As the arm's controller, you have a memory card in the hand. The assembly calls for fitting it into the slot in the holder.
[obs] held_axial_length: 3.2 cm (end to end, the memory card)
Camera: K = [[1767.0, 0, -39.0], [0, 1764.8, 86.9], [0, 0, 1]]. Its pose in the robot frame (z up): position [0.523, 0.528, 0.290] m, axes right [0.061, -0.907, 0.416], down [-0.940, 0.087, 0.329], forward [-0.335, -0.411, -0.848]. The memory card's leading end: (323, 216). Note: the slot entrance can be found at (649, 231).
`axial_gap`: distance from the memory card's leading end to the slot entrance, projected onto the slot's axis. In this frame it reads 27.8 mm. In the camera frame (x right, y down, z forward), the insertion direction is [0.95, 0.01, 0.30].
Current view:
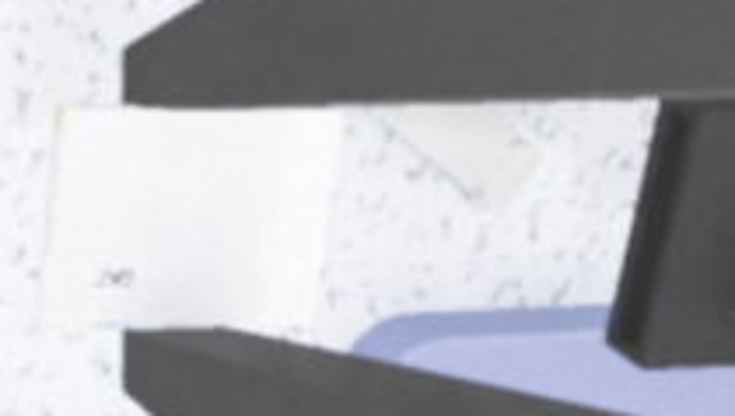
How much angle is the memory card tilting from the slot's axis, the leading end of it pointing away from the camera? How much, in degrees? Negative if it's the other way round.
0
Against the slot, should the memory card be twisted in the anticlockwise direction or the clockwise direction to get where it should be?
clockwise
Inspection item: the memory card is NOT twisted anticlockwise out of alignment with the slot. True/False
False
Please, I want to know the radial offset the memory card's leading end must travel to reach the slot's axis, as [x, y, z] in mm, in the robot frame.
[5.6, 2.2, 17.2]
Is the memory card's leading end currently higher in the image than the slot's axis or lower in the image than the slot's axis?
Higher
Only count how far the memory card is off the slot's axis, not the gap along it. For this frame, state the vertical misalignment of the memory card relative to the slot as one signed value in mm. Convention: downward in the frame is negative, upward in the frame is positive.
+2.1 mm
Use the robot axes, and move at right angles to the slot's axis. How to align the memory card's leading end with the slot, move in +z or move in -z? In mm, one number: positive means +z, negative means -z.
17.2
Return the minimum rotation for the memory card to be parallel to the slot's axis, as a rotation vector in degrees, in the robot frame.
[0, 0, 0]
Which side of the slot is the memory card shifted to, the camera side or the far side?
The far side, 18.1 mm.
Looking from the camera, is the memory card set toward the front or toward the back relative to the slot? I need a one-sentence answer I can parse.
It is set toward the back.
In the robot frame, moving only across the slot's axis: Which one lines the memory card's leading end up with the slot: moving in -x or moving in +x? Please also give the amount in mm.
+x, 5.6 mm
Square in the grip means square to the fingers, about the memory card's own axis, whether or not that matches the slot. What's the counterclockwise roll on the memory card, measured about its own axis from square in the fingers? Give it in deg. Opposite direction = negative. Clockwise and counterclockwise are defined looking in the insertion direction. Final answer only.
-16
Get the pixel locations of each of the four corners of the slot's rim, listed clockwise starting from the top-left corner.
(666, 111), (687, 121), (633, 348), (614, 334)
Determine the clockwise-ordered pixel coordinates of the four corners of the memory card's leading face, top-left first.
(334, 107), (343, 112), (313, 323), (304, 315)
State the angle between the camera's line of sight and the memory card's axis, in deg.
61 degrees
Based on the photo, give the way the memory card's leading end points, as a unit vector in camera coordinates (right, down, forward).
[0.95, 0.01, 0.30]
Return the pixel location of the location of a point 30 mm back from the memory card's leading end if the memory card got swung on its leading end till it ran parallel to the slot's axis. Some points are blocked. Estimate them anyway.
(65, 219)
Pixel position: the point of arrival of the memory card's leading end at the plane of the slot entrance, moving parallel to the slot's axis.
(541, 213)
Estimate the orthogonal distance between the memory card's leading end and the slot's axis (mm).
18.2 mm
